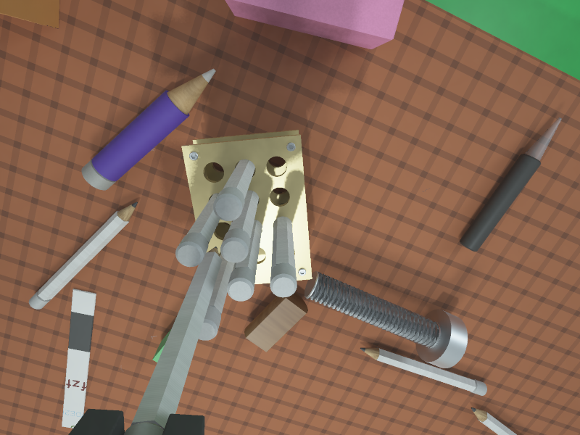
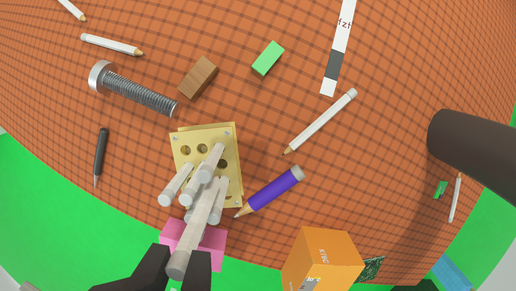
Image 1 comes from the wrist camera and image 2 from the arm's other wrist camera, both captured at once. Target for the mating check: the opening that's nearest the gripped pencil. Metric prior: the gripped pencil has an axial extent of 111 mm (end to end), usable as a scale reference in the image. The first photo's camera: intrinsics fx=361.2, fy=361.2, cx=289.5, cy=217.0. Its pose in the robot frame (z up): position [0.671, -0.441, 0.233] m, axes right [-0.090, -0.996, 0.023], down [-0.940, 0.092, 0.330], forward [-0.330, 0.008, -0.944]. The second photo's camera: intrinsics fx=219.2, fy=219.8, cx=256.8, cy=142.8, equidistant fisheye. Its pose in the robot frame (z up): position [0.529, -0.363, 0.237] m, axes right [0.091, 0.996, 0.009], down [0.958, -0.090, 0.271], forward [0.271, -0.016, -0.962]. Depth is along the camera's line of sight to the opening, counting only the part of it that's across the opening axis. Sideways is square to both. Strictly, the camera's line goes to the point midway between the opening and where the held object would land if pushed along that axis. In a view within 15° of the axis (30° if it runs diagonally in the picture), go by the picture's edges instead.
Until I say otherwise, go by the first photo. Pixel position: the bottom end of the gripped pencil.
(216, 247)

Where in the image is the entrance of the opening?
(223, 231)

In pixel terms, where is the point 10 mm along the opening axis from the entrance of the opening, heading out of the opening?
(220, 238)

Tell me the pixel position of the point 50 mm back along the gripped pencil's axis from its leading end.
(194, 307)

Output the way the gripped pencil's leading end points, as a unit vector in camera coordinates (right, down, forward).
[-0.03, -0.36, 0.93]

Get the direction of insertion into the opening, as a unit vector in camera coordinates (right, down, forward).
[-0.02, -0.33, 0.94]

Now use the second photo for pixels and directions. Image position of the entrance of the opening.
(221, 164)

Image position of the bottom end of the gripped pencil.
(217, 175)

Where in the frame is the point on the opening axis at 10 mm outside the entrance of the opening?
(220, 168)

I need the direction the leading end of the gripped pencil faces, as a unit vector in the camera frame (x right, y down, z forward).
[0.00, -0.24, 0.97]

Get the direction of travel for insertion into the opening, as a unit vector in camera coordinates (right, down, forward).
[-0.01, -0.27, 0.96]

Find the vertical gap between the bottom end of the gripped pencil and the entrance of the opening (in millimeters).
23.7 mm

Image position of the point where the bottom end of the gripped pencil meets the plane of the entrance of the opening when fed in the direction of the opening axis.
(221, 164)

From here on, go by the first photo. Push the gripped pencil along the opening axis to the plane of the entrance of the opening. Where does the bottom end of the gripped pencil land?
(223, 230)

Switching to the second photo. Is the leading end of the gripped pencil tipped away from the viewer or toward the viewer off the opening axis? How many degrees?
away, 2 degrees

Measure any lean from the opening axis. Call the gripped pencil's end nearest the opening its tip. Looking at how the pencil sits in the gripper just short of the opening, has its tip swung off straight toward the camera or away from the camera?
Its tip has swung 2° away from the camera.
